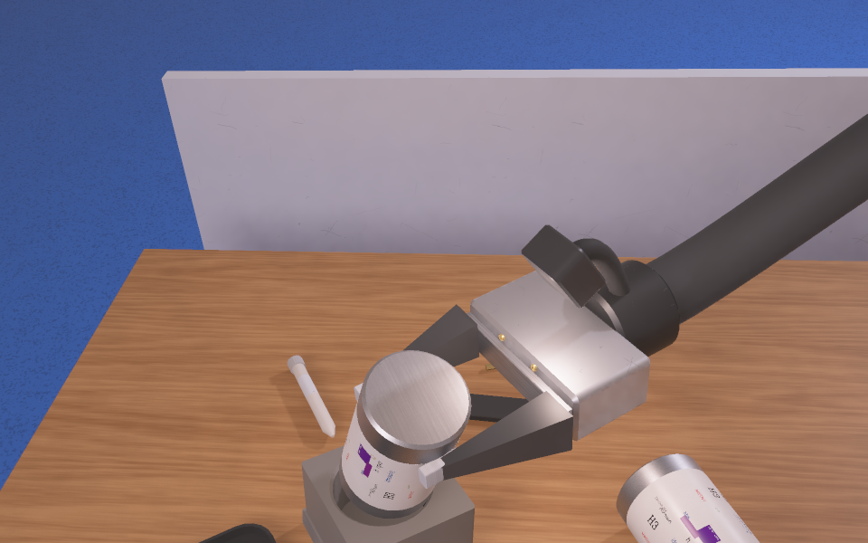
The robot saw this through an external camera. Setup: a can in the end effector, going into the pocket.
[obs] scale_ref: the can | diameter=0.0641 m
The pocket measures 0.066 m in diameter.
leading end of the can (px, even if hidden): [386, 473]
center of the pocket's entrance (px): [381, 484]
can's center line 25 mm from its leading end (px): [393, 456]
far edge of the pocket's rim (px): [380, 447]
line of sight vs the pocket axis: 41 degrees
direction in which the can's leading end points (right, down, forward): [-0.21, 0.59, 0.78]
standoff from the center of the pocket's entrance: 13 mm
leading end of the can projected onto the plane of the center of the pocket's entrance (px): [387, 486]
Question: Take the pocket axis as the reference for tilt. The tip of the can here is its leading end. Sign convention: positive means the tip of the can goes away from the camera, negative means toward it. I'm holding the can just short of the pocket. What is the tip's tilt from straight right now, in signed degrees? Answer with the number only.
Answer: 18
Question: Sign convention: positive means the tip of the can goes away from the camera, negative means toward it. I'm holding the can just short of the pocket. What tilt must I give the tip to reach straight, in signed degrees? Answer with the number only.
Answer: -18
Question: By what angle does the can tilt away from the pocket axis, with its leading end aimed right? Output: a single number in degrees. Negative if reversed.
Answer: -10
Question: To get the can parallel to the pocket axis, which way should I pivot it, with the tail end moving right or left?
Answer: left
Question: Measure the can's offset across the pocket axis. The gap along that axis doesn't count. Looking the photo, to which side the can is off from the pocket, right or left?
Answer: Right
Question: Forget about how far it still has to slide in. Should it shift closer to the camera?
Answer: No
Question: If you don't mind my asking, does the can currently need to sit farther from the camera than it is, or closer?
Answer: farther
